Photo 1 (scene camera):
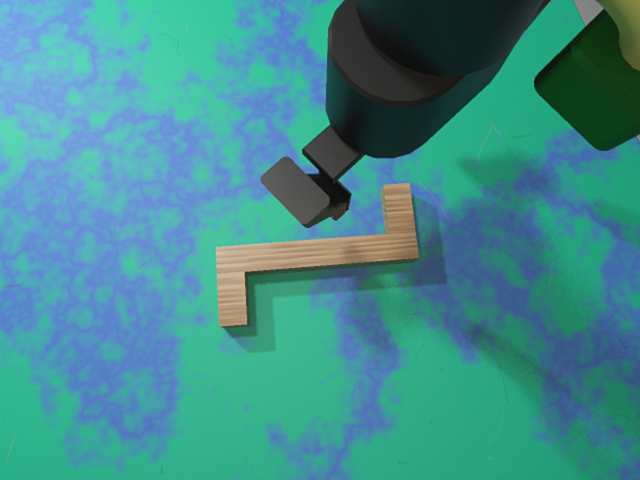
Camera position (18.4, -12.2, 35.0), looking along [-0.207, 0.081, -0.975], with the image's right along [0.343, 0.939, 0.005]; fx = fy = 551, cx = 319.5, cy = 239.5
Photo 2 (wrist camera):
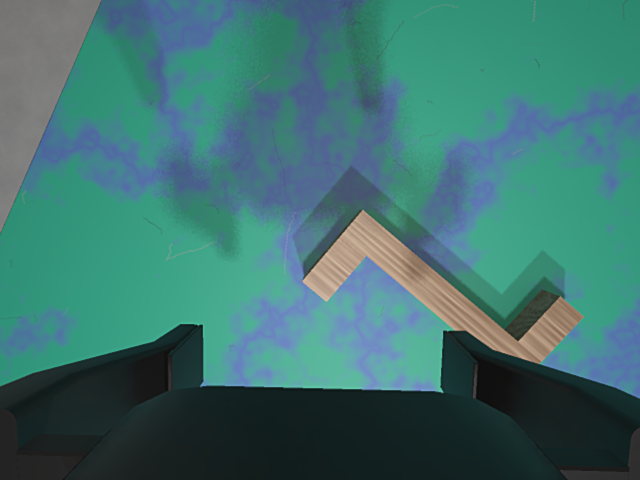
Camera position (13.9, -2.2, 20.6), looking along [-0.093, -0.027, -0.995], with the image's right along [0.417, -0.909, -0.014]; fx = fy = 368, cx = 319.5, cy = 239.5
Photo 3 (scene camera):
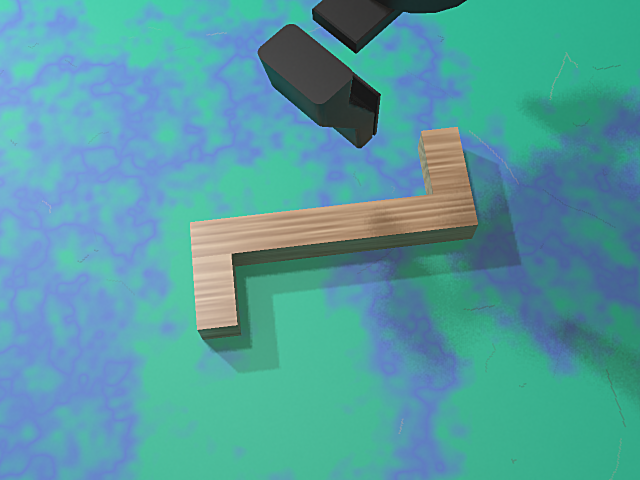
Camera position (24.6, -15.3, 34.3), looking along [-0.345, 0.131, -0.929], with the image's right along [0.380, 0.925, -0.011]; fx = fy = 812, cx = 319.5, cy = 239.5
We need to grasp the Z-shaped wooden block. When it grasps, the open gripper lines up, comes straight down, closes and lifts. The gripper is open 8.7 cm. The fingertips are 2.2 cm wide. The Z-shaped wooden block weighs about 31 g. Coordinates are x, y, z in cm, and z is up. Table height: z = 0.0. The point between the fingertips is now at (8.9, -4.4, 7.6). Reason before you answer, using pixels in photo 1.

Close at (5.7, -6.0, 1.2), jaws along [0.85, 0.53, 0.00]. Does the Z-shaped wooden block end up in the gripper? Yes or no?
Open fingertips: (287, 107) and (392, 184)
Their height above the table: 1.2 cm
Way in: a finger hits the Z-shaped wooden block at (391, 184).
Answer: No
